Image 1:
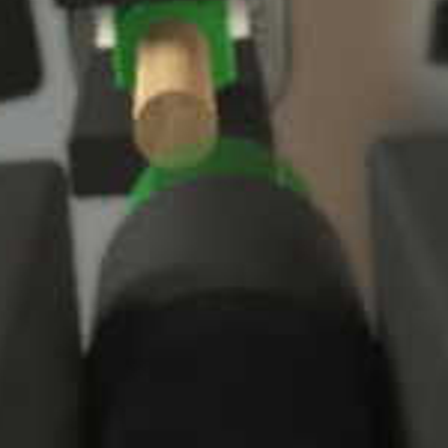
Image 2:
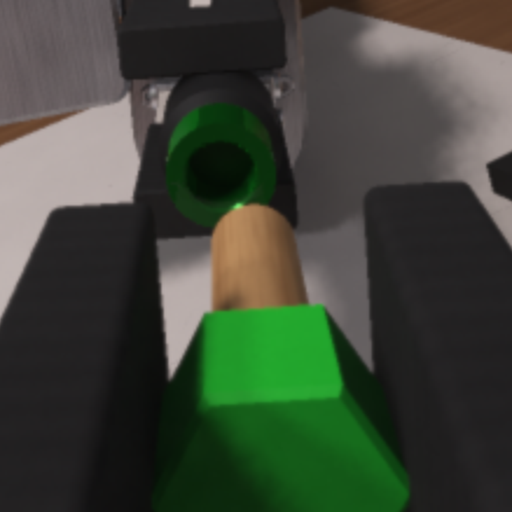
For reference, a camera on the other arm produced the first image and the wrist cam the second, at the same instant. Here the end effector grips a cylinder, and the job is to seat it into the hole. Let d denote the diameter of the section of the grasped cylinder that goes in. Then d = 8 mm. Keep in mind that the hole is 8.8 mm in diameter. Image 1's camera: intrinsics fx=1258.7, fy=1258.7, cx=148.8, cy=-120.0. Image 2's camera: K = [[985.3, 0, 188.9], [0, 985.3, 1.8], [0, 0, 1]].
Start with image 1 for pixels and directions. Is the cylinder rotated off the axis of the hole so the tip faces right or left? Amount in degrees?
Right, 1 deg
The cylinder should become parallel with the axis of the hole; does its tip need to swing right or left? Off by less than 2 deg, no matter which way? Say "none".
none
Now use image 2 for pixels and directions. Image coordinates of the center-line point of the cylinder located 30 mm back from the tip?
(273, 430)
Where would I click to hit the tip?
(253, 244)
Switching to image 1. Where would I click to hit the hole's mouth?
(220, 227)
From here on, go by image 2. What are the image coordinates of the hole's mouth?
(220, 176)
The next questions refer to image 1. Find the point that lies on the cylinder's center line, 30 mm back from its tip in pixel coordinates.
(173, 42)
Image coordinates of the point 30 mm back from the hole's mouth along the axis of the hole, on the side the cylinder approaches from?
(210, 92)
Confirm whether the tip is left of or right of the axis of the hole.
Left
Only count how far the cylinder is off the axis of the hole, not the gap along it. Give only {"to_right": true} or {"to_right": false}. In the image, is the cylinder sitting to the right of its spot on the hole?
{"to_right": false}
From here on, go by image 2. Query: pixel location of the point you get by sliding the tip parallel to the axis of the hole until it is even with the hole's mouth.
(244, 146)
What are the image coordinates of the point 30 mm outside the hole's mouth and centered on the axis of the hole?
(222, 285)
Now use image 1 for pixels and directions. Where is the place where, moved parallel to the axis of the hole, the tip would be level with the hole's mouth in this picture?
(174, 272)
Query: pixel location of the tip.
(175, 129)
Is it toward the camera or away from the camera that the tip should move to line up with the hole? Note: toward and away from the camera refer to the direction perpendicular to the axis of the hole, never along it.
Toward
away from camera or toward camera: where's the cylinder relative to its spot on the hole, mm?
away from camera, 3.4 mm
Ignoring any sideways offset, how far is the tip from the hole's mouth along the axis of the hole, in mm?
29.4 mm
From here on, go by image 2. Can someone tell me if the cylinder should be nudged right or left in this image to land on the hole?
It should be nudged left.
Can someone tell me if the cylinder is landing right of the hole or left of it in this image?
It's landing right of it.
